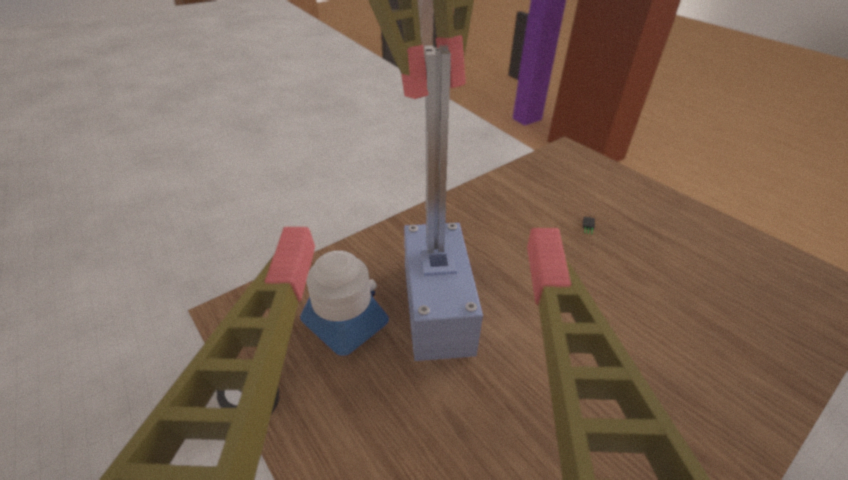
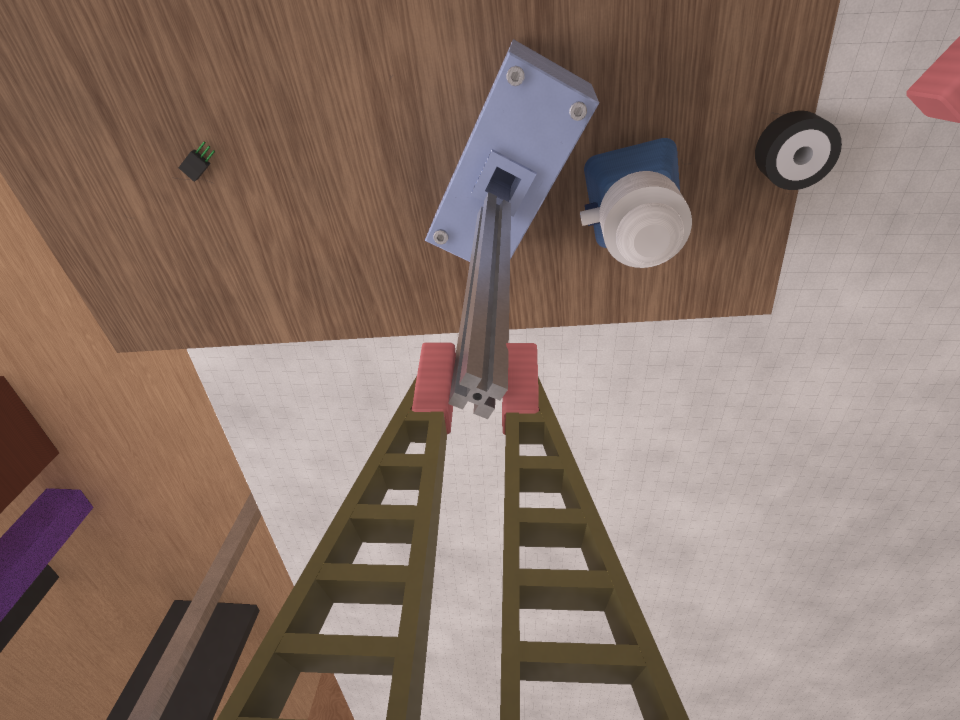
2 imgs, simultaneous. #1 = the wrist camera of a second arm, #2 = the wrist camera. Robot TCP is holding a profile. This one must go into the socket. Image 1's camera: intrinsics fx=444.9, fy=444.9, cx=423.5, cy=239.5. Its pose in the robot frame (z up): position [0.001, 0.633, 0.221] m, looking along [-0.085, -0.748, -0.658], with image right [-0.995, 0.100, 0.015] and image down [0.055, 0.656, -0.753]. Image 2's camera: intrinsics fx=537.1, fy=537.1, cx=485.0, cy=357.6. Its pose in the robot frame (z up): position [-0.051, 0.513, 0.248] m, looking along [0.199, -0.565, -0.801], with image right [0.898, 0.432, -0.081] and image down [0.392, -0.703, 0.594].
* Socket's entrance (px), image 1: (438,260)
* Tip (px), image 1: (435,247)
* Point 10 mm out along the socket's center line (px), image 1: (439,247)
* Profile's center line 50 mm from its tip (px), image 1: (435,178)
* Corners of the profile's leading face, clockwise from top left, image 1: (426,242), (442,240), (444,252), (427,253)
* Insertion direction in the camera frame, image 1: [-0.01, 0.75, 0.66]
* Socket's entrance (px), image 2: (502,185)
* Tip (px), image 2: (494,208)
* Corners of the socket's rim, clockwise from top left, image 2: (496,166), (521,179), (508,203), (484,191)
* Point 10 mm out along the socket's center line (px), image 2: (501,194)
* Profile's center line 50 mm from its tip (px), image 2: (489,264)
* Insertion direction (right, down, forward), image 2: [0.08, -0.59, 0.80]
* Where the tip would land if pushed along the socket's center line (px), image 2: (494,206)
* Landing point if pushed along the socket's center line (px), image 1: (435,249)

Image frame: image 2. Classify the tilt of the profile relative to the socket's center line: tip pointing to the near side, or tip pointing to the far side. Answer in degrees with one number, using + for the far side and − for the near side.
1

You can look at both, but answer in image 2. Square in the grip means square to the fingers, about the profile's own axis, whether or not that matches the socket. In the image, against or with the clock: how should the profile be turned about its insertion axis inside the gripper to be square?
against the clock

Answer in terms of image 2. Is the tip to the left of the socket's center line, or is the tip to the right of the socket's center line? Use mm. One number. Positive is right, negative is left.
-1.8

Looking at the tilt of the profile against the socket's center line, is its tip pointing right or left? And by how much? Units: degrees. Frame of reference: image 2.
Left, 2 degrees

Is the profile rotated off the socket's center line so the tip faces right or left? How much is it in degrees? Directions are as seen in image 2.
Left, 2 degrees

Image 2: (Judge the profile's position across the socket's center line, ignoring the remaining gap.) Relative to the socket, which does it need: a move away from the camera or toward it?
toward

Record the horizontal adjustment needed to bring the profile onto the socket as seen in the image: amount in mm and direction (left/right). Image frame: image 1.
2.3 mm right
